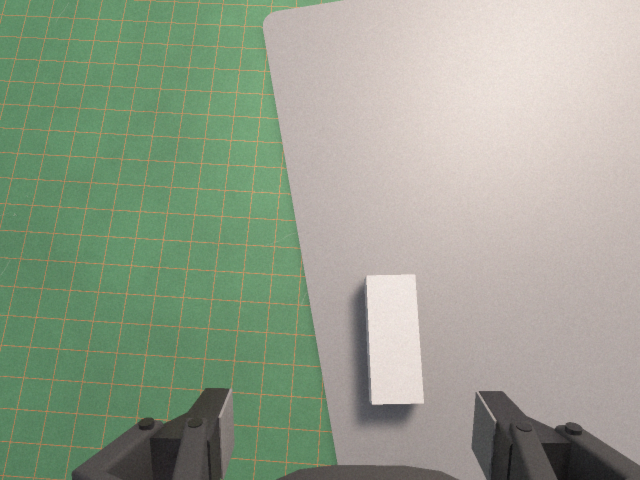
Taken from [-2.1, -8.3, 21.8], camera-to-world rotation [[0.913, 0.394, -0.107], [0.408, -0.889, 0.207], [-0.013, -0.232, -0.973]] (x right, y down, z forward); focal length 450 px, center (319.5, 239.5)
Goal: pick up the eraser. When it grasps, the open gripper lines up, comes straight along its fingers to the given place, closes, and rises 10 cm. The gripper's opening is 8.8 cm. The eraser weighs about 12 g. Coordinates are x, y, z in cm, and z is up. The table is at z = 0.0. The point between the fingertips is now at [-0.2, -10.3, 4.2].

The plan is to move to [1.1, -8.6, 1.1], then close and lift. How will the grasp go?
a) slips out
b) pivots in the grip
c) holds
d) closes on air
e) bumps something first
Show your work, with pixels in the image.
Open fingertips: [291, 382] and [492, 384]
Their height above the table: 1.1 cm
Way in: clear.
The fingers overlap it by 0.5 cm from their tips.
Width at the pads: 2.2 cm
Once gripped, the pads press on it head-on.
Weight: about 12 g
Center of mass: [392, 337]
The pads can hold that.
Answer: c

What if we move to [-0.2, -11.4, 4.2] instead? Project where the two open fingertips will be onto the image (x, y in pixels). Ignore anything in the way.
[220, 446] and [463, 449]
